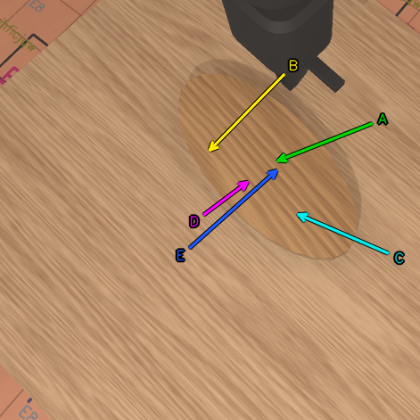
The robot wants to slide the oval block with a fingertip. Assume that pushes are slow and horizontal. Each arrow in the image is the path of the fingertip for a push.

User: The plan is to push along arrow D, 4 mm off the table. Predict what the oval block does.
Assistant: It slides along with almost no turn.
